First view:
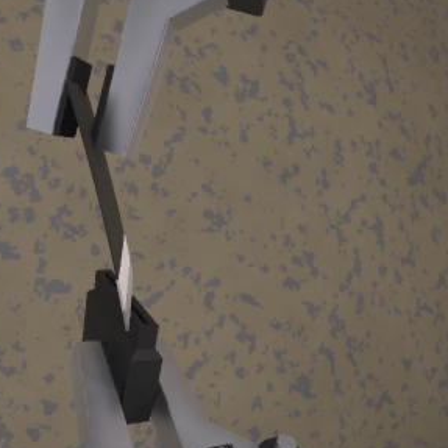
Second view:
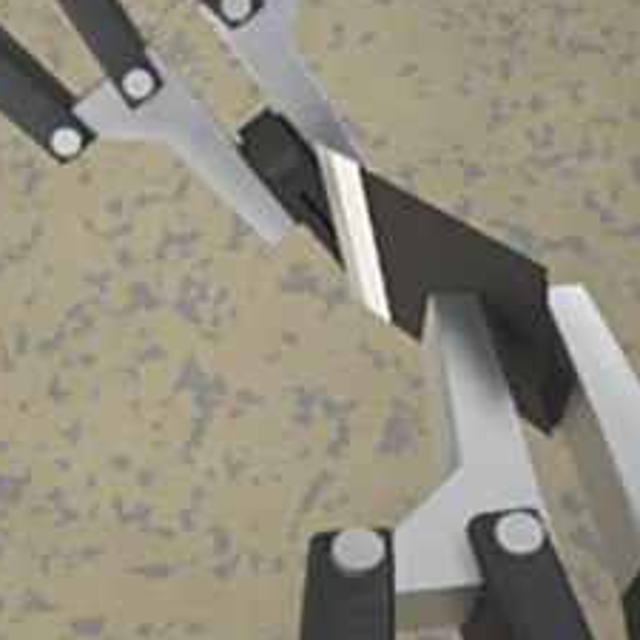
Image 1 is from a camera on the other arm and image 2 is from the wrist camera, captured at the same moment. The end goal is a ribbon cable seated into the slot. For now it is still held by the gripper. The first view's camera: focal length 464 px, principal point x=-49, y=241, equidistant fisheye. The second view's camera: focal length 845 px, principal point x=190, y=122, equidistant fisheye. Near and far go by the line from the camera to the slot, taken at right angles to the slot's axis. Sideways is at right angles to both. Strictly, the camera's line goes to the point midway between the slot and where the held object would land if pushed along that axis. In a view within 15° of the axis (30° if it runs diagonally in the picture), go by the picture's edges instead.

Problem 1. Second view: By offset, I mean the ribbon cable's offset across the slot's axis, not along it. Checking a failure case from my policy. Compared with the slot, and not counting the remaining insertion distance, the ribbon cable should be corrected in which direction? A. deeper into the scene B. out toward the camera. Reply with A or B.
A
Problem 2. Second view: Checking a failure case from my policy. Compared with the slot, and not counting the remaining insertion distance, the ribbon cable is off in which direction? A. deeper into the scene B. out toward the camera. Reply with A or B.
B
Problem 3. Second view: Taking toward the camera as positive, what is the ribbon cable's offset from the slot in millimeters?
7.9 mm
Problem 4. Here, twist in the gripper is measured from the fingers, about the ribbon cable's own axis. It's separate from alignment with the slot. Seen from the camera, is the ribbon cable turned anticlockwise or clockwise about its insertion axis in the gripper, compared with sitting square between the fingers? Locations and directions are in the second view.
Anticlockwise
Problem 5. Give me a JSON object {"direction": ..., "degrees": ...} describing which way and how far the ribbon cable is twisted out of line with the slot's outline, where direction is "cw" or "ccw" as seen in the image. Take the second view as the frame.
{"direction": "cw", "degrees": 21}
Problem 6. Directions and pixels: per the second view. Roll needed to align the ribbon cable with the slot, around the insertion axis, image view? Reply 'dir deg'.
ccw 21
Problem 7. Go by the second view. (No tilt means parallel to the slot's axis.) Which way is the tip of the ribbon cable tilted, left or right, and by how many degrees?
Left, 17 degrees
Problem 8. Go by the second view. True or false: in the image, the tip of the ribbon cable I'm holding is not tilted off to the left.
False
